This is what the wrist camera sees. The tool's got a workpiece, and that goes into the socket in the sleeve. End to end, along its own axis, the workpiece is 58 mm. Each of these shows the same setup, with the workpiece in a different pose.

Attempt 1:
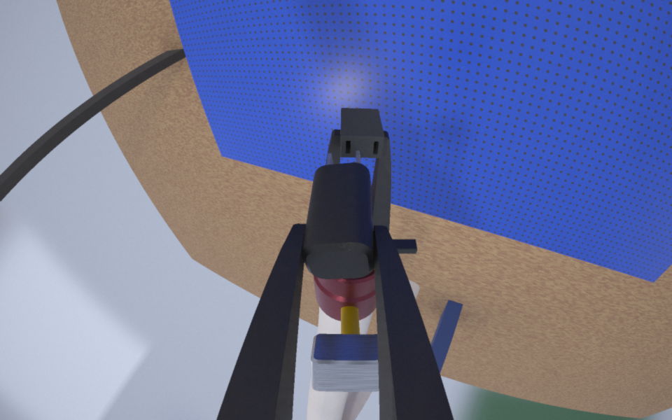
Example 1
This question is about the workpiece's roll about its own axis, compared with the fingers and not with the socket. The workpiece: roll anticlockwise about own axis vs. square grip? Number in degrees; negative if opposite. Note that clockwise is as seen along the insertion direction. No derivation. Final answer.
+9
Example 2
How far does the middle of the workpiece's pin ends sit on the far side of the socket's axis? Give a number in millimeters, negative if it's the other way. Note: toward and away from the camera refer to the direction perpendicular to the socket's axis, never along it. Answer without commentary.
+2.8
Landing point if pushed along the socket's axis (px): (344, 153)
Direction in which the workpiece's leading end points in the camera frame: [0.04, -0.70, 0.71]
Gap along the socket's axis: 2.8 mm

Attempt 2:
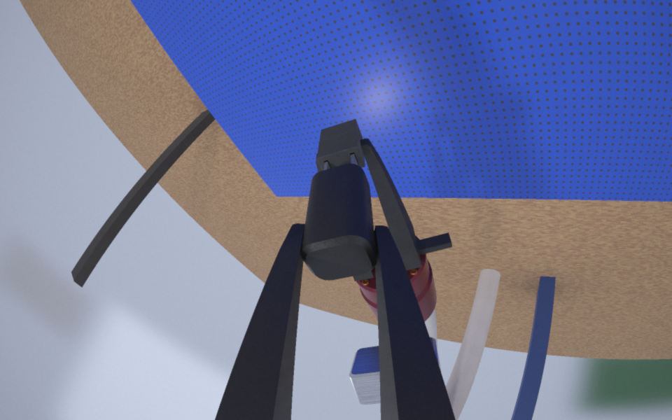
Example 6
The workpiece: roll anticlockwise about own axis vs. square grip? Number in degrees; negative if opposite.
+21
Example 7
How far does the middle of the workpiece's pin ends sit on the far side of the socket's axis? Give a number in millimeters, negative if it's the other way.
+0.1
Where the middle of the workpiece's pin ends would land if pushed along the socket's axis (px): (341, 163)
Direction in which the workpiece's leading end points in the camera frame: [0.01, -0.64, 0.77]
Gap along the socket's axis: 0.2 mm

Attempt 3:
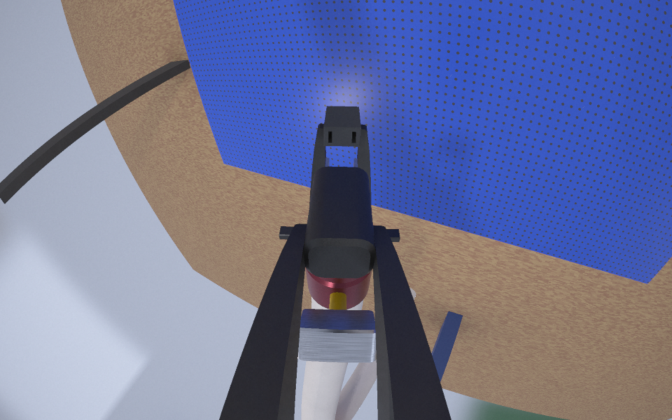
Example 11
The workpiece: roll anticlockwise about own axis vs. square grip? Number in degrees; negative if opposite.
0
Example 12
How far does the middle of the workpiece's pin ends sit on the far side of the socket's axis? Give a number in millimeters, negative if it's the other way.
0.0
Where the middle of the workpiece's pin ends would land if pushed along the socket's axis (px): (342, 137)
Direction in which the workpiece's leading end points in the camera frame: [0.01, -0.64, 0.77]
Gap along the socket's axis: 26.3 mm

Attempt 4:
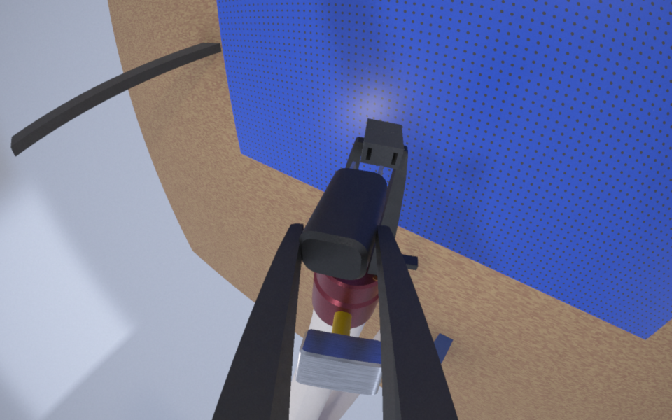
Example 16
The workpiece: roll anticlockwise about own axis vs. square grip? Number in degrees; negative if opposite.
0
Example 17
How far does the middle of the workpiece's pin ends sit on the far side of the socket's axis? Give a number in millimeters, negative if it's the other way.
+1.4
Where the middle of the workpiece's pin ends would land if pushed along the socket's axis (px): (369, 157)
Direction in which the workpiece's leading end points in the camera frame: [0.26, -0.58, 0.77]
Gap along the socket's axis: 10.5 mm

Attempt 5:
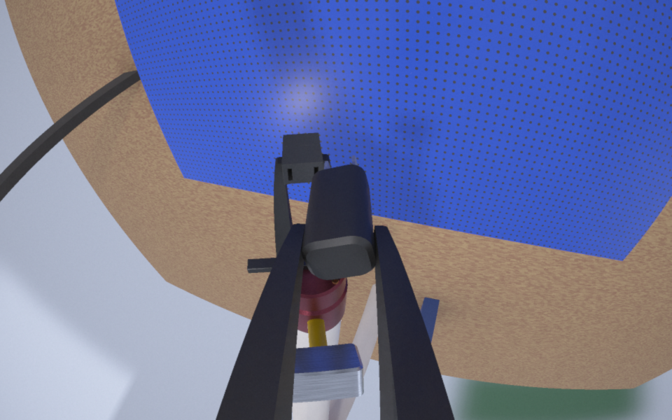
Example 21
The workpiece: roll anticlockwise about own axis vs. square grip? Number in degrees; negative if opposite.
+15
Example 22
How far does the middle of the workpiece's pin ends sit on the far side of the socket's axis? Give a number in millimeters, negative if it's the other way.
-5.4
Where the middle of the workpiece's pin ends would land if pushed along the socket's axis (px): (340, 158)
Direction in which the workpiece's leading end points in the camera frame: [0.01, -0.64, 0.77]
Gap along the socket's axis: 4.2 mm

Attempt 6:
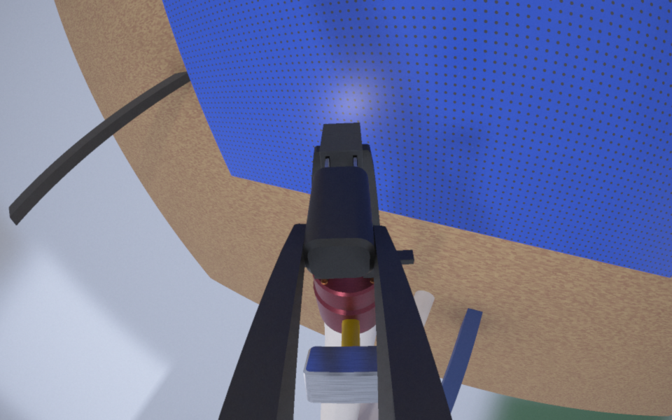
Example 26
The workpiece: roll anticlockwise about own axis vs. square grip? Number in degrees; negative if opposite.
+4
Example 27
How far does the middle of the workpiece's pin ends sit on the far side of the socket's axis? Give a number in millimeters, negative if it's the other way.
+0.2
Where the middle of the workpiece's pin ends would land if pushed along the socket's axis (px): (341, 162)
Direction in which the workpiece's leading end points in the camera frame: [0.01, -0.64, 0.77]
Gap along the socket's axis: 0.9 mm

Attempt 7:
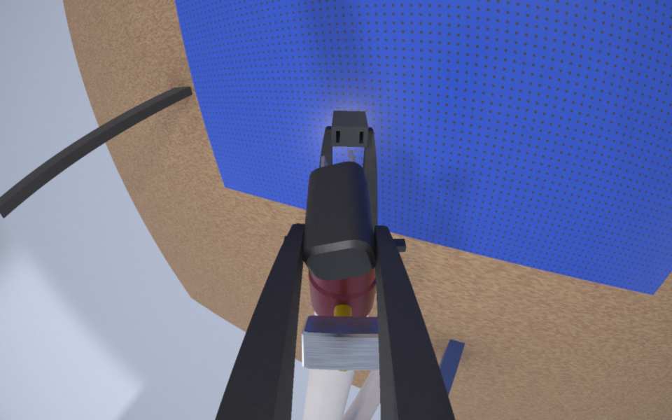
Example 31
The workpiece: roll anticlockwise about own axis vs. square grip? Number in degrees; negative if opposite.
+17
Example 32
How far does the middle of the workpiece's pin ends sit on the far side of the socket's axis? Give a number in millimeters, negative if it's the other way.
-1.2
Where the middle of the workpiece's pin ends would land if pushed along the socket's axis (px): (339, 135)
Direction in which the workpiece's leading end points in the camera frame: [-0.02, -0.69, 0.72]
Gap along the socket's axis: 28.6 mm

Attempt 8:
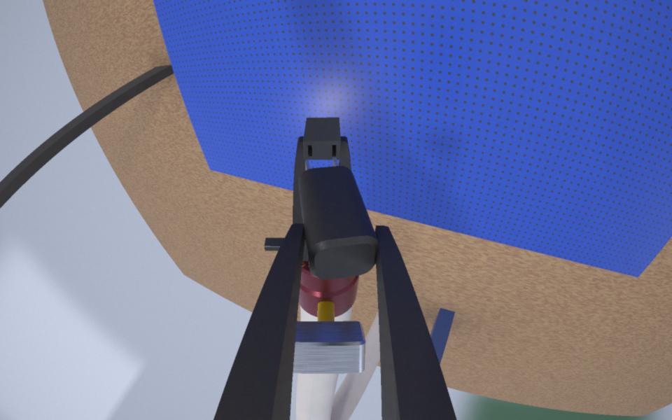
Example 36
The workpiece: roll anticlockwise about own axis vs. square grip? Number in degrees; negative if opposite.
0
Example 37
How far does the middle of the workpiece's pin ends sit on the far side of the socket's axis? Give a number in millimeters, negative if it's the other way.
-5.3
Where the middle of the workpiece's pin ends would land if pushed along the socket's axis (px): (321, 142)
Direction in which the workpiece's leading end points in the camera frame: [-0.19, -0.63, 0.75]
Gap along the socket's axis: 21.2 mm
